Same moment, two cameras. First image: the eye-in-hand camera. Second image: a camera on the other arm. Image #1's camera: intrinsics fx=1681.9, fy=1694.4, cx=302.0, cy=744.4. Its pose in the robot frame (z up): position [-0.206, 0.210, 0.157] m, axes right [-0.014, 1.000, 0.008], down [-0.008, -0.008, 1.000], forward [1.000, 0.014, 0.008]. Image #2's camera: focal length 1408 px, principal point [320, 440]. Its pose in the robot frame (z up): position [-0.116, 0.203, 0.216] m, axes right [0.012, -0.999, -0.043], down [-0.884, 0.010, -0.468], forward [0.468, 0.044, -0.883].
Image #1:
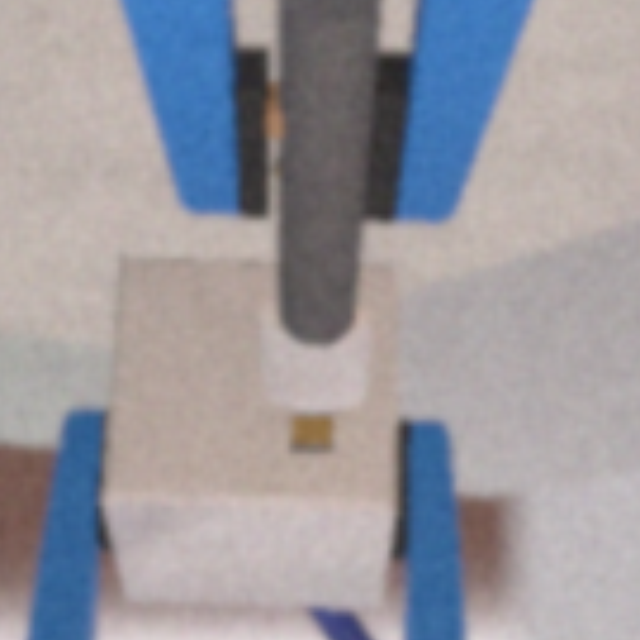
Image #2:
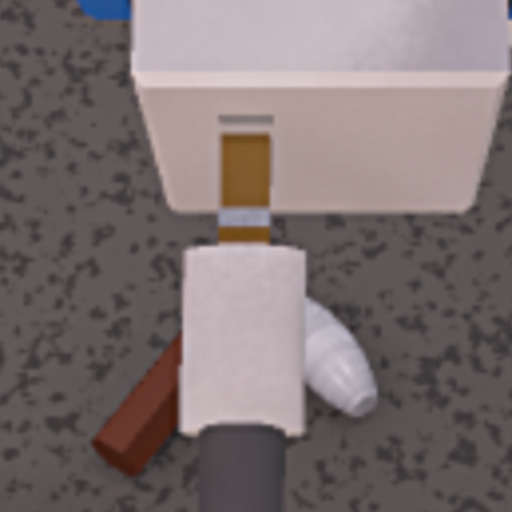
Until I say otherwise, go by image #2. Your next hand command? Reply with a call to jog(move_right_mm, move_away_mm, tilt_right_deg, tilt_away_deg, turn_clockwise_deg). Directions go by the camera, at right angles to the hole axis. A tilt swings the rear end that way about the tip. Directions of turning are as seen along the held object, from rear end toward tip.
jog(0.0, -0.1, 0, 0, 0)
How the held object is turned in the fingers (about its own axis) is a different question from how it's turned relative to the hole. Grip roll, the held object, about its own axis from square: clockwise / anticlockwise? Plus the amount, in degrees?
Can't tell exactly from this view: somewhere between 7° clockwise and 23° anticlockwise. A closer look or another angle would help.
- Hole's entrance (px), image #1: [311, 445]
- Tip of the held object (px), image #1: [312, 438]
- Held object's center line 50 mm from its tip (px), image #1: [324, 120]
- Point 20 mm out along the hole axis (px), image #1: [315, 345]
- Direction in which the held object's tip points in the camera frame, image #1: [-0.01, 0.26, 0.97]
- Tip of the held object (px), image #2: [246, 135]
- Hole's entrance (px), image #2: [246, 120]
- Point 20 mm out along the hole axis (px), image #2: [243, 361]
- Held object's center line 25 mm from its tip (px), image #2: [242, 442]
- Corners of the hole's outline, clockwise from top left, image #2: [218, 115], [272, 115], [273, 124], [219, 124]
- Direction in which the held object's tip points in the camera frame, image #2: [0.00, -0.98, 0.22]
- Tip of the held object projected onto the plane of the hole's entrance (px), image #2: [246, 120]
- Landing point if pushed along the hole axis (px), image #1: [311, 444]
